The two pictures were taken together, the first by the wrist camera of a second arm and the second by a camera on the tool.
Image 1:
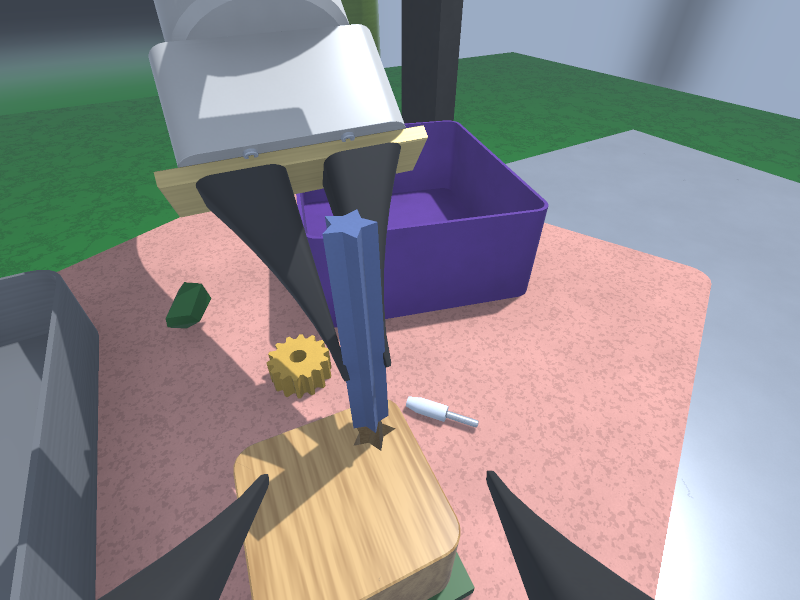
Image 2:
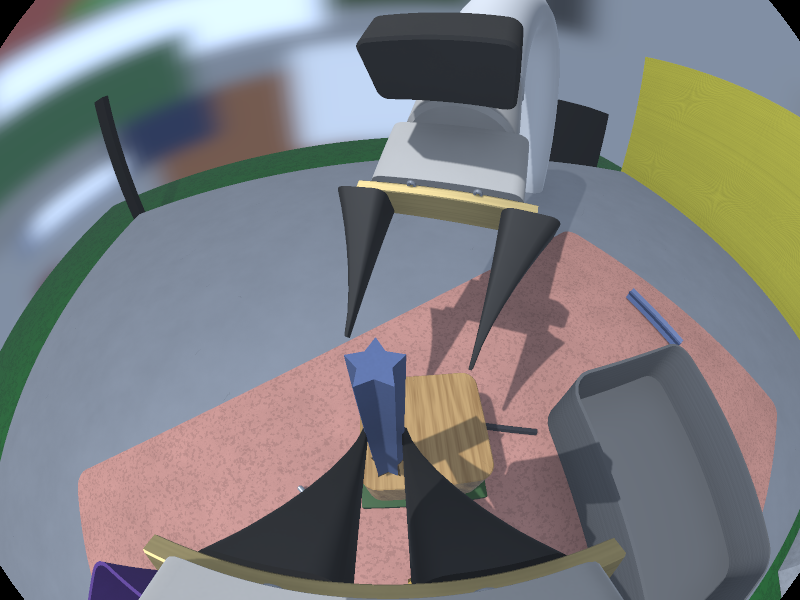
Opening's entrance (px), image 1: (372, 431)
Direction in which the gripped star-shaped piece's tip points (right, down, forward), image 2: [0.00, 0.71, 0.71]
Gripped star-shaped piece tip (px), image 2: (388, 463)
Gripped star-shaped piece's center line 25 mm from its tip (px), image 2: (386, 449)
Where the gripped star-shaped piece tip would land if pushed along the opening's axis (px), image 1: (370, 426)
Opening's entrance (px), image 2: (388, 462)
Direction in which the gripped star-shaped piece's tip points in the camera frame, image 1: [0.01, 0.76, 0.65]
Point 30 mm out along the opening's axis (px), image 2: (385, 444)

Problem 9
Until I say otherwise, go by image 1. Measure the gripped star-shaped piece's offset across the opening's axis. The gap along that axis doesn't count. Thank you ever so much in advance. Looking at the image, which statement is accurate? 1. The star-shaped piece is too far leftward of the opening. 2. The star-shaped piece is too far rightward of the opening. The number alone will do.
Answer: 1
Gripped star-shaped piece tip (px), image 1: (369, 417)
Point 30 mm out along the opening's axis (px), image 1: (368, 385)

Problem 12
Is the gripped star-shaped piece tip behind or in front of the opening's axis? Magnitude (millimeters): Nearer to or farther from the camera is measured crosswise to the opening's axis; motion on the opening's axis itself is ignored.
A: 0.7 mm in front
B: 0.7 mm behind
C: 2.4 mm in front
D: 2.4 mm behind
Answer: D

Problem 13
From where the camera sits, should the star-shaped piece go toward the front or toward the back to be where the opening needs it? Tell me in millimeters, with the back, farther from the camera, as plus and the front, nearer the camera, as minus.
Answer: -2.4 mm
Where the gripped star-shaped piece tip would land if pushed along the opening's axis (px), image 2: (388, 466)
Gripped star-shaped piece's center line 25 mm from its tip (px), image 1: (365, 378)

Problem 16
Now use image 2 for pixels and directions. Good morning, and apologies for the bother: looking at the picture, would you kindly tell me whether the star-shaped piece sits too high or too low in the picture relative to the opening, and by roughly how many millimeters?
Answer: Too low, by 2.5 mm

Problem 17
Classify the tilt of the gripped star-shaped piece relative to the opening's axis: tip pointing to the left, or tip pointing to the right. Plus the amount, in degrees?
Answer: 0.9° left
